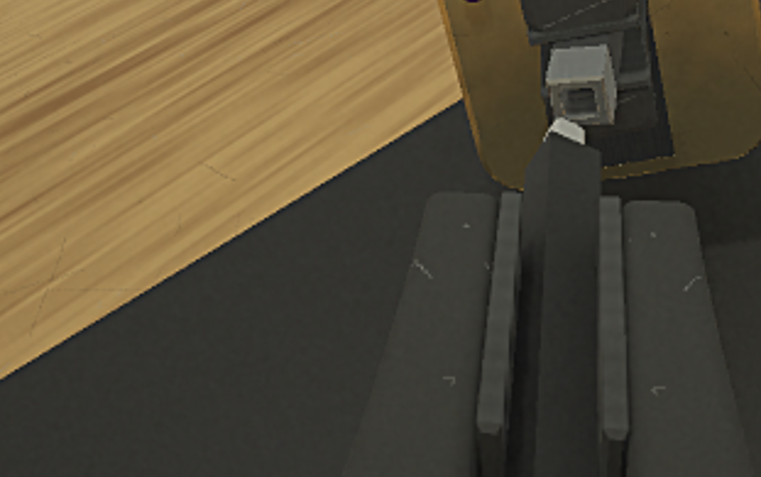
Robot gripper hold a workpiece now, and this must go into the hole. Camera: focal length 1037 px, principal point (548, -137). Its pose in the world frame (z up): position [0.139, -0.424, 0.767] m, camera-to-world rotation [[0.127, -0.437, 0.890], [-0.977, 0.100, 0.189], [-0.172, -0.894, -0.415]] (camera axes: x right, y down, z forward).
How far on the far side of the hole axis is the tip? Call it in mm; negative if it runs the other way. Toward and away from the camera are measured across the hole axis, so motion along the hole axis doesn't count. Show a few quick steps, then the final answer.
Tip at (564, 127), hole at (579, 103)
Gap along the axis ≈ 7.8 mm
Pushed straight in, it lands at (571, 85)
Its miss has a component of 16.5 px closer to the camera
Scale that way ≈ 6.83 px/mm
Offset = 16.5 / 6.83 = 2.4 mm
Final answer: -2.4
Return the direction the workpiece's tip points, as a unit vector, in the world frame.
[0.99, 0.10, -0.04]
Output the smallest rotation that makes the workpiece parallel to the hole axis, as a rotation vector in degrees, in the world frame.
[0, 0, -6]
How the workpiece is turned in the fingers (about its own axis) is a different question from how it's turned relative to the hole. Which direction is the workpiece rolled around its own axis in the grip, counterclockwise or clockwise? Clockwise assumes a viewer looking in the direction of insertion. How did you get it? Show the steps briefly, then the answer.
Across its tip, its midline runs from (555, 123) to (572, 131)
Square in the fingers, that would run from (554, 127) to (573, 128)
So it's rolled about 26° clockwise
Final answer: clockwise
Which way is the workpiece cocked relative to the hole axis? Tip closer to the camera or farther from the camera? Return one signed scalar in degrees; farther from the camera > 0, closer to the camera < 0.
2
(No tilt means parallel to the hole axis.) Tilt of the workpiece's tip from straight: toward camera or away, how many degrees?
Away, 2°
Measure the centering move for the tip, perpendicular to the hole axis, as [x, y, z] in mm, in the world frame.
[-0.1, -0.4, -2.7]
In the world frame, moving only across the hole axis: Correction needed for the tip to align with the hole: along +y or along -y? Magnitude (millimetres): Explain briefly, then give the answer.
Move right ≈ 1.2 mm, along [-0.01, -0.95, -0.30]
Move farther from the camera ≈ 2.4 mm, along [-0.03, 0.30, -0.95]
y: 1.2 × -0.95 + 2.4 × 0.3 = -0.4 mm
Final answer: -y, 0.4 mm
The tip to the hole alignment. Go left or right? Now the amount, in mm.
right, 1.2 mm
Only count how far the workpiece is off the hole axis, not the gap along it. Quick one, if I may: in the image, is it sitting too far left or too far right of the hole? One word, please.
left
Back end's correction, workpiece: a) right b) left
b
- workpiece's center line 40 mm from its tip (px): (552, 456)
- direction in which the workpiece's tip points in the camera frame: [0.04, -0.39, 0.92]
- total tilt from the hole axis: 6°
